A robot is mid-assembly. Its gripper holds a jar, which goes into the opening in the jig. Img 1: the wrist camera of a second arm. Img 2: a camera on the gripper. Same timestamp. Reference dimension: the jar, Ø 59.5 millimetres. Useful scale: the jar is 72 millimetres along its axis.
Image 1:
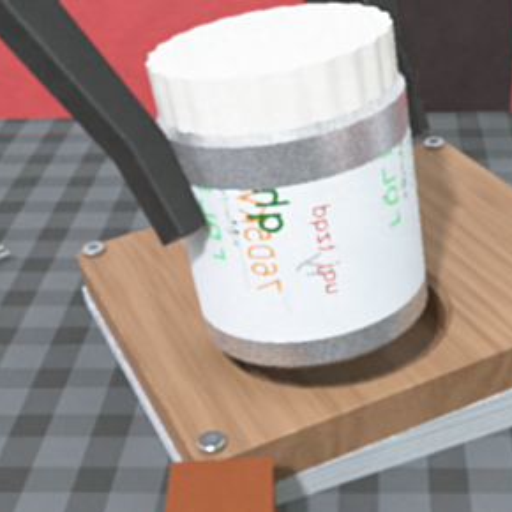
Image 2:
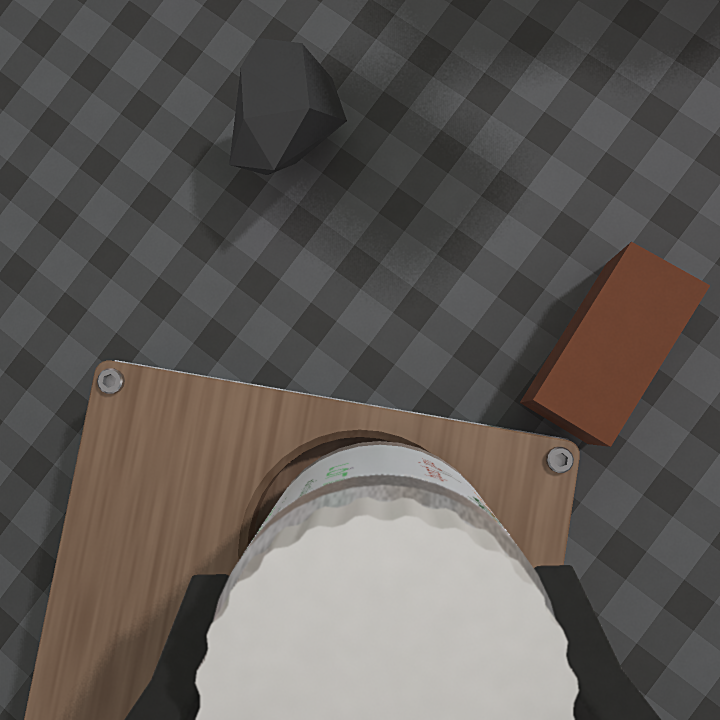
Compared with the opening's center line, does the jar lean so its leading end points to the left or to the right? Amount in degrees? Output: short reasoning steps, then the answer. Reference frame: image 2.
Leading end at (380, 554)
50 mm back along its center line: (383, 640)
If it were straight, that would be at (385, 614)
The difference has a component of 2.3 px to the left
At about 5.53 px/mm, that's 2.3 / 5.53 = 0.4 mm
Its tail end leans asin(0.4 / 50) = 0° that way
Answer: 0°
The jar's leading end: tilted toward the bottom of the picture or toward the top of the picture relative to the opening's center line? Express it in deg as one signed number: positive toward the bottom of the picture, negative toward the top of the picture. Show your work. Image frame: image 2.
Leading end at (380, 554)
50 mm back along its center line: (383, 640)
If it were straight, that would be at (385, 614)
The difference has a component of 26.0 px toward the bottom of the picture
At about 5.67 px/mm, that's 26.0 / 5.67 = 4.6 mm
Its tail end leans asin(4.6 / 50) = 5° that way, so its leading end points toward the top of the picture
Answer: -5
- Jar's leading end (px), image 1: (317, 312)
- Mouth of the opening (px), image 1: (333, 315)
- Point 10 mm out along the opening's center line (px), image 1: (330, 284)
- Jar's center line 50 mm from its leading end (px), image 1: (284, 130)
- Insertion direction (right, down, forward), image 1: [0.10, 0.76, 0.64]
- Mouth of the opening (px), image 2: (360, 552)
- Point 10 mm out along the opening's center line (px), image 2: (359, 561)
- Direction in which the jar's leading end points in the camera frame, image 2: [0.03, -0.02, 1.00]
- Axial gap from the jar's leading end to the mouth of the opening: 3.6 mm
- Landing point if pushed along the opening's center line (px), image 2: (379, 551)
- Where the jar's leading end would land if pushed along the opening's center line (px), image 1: (318, 323)
